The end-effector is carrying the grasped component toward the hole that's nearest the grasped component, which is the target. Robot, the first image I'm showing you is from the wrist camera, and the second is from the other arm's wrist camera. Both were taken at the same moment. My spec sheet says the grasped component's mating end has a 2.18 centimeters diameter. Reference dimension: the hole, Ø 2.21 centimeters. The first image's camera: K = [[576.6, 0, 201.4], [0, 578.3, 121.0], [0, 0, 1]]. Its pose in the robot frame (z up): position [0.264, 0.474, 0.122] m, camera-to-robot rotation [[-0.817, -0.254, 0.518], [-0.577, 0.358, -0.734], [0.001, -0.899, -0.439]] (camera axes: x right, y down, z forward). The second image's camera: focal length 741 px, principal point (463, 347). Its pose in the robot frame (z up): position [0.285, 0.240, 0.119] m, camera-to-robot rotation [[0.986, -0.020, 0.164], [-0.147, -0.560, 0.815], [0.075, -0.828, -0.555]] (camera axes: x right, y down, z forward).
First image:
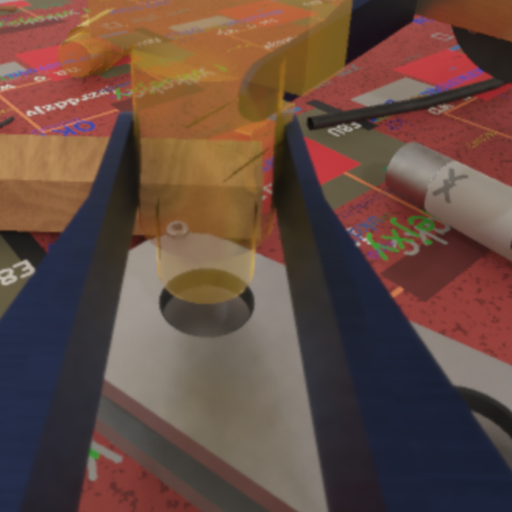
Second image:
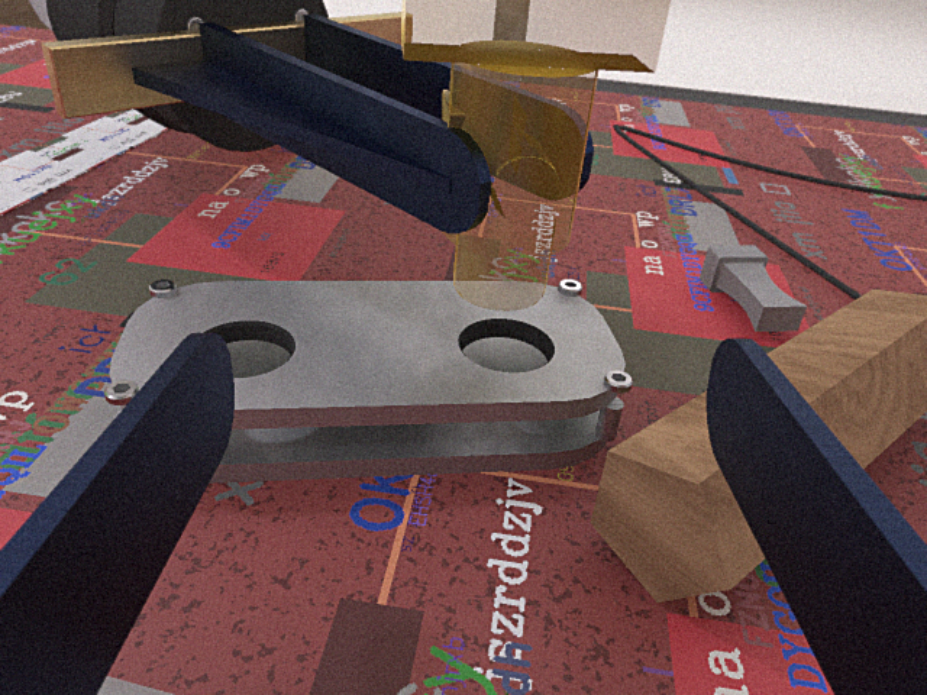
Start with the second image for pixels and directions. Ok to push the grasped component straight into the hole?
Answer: No. Shift the grasped component 3 mm to the right and 3 mm nearer to the camera. Then guide it straight in.
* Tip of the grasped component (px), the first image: (205, 271)
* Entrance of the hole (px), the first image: (206, 300)
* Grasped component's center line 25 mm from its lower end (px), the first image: (206, 176)
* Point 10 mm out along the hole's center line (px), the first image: (207, 268)
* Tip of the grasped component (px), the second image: (498, 288)
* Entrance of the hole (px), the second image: (506, 344)
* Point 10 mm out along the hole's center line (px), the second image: (511, 308)
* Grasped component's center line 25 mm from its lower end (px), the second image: (510, 188)
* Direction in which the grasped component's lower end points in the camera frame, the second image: [-0.07, 0.83, 0.56]
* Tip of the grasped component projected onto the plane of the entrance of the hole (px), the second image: (493, 334)
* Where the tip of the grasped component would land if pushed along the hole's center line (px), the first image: (205, 314)
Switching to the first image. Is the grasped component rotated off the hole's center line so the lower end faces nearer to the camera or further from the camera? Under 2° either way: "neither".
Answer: neither
